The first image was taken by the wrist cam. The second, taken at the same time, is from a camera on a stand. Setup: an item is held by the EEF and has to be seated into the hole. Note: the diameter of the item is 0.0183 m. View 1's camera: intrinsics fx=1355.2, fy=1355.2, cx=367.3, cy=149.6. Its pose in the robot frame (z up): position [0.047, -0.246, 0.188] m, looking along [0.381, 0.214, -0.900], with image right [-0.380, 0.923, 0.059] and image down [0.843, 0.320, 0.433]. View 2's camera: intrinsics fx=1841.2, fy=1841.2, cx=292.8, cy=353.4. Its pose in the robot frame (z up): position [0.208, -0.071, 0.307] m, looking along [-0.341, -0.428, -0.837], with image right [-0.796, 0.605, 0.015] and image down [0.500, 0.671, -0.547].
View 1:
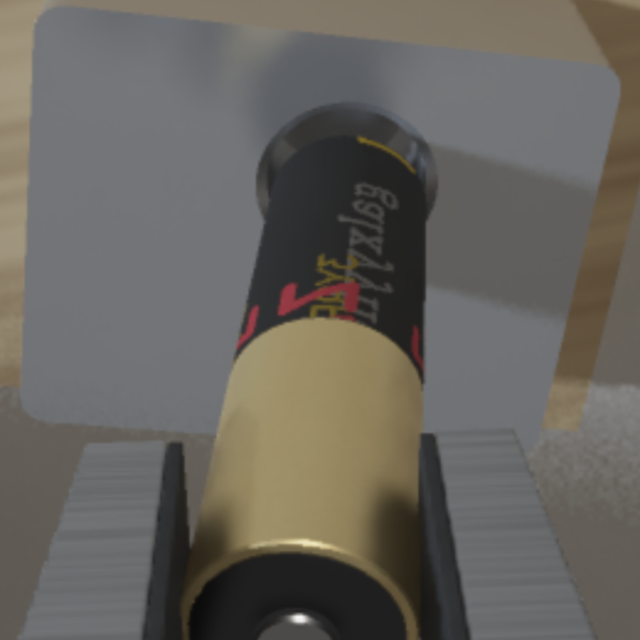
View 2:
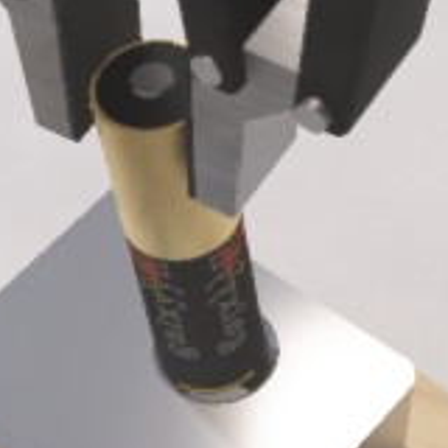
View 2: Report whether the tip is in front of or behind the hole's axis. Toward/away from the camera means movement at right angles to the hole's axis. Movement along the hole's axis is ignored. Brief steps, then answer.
View 2: tip at [211, 349], hole at [216, 350]
View 1: tip at [348, 204], hole at [347, 186]
Let g be the gap along the axis, d the offset away from view 2's camera, and s the offset to the right in view 2
s ≈ -0.7 mm
In view 2 it looks 0.1 mm out along the axis: 0.55 g + 0.84 d = 0.1
In view 1 it looks 2.1 mm out along the axis: 0.46 g - 0.78 d - 0.43 s = 2.1
Solving: g = 1.9 mm, d = -1.2 mm
Final answer: in front
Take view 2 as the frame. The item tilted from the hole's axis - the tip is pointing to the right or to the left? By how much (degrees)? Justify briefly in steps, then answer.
Tip at [211, 349]
50 mm back along its center line: [168, 154]
If it were straight, that would be at [204, 161]
The difference has a component of 35.7 px to the left
At about 6.87 px/mm, that's 35.7 / 6.87 = 5.2 mm
Its tail end leans asin(5.2 / 50) = 6° that way, so its tip points to the right
Final answer: 6° right
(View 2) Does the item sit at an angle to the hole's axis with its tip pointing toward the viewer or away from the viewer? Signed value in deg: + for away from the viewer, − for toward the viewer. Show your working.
If it were straight, the item would be seen about 33° from end-on
It's seen about 36° from end-on
Its tail end leans 36 - 33 = 3° away from the viewer, so its tip points toward the viewer
Final answer: -3
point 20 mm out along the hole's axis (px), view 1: [355, 273]
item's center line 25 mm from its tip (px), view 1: [333, 327]
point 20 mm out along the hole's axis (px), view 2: [213, 281]
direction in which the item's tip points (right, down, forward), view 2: [0.09, 0.57, 0.82]
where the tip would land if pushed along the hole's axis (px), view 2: [212, 356]
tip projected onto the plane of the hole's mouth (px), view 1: [347, 196]
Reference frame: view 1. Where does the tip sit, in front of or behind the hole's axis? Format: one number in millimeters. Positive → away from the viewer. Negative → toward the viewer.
1.3
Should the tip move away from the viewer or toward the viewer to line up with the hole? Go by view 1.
toward
